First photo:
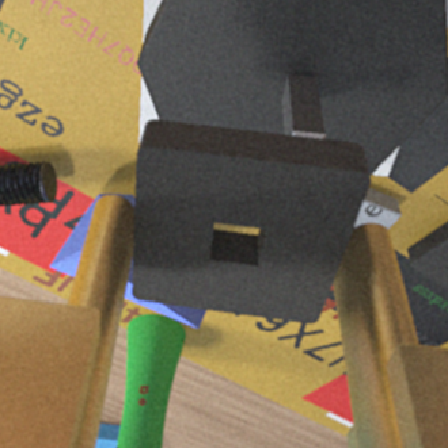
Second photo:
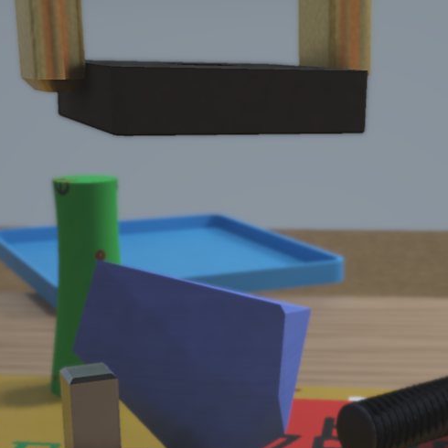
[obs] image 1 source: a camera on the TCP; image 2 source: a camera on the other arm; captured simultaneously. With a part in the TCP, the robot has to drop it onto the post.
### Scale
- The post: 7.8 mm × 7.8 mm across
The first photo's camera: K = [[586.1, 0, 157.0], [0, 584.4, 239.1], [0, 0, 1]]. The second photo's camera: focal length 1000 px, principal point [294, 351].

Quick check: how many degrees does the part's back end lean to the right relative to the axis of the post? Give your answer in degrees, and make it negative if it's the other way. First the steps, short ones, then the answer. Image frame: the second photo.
Leading end at [203, 124]
10 mm back along its center line: [203, 54]
If it were straight, that would be at [202, 54]
The difference has a component of 1.6 px to the right
At about 6.86 px/mm, that's 1.6 / 6.86 = 0.2 mm
Its back end leans asin(0.2 / 10) = 1° that way, so its leading end points to the left
=> 1

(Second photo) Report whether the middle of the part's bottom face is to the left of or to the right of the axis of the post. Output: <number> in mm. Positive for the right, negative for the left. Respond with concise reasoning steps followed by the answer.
Leading end at [203, 124], post at [88, 370]
Gap along the axis ≈ 39.2 mm
Pushed straight on, it lands at [209, 374]
Its miss has a component of 121.0 px to the right
Scale that way ≈ 6.27 px/mm
Offset = 121.0 / 6.27 = 19.3 mm
=> 19.3

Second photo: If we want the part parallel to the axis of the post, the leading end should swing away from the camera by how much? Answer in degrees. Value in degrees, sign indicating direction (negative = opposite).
0

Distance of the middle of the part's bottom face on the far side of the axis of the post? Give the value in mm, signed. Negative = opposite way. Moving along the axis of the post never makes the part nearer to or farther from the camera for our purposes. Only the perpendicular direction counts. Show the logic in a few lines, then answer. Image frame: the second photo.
The second photo: leading end at [203, 124], post at [88, 370]
The first photo: leading end at [238, 214], post at [305, 147]
Let g be the gap along the axis, d the offset away from the second photo's camera, and s the offset to the right in the second photo
s ≈ 19.3 mm
In the second photo it looks 35.5 mm out along the axis: 0.95 g + 0.3 d - 0.02 s = 35.5
In the first photo it looks -13.4 mm across the axis (right is positive): -0.56 d - 0.83 s = -13.4
Solving: g = 39.3 mm, d = -4.7 mm
=> -4.7

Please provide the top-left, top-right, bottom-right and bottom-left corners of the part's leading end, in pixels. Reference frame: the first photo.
[144, 116], [367, 142], [314, 292], [138, 269]

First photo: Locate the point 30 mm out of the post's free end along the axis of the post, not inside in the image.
[315, 230]

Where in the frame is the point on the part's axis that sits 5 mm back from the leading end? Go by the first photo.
[237, 231]

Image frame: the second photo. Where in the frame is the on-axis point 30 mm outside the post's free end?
[77, 183]

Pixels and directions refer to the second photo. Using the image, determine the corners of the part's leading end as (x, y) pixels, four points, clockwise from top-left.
[55, 115], [268, 114], [369, 134], [114, 136]

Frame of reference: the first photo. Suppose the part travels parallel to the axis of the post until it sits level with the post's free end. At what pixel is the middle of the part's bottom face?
[241, 105]

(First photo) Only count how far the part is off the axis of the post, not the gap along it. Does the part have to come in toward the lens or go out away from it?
out
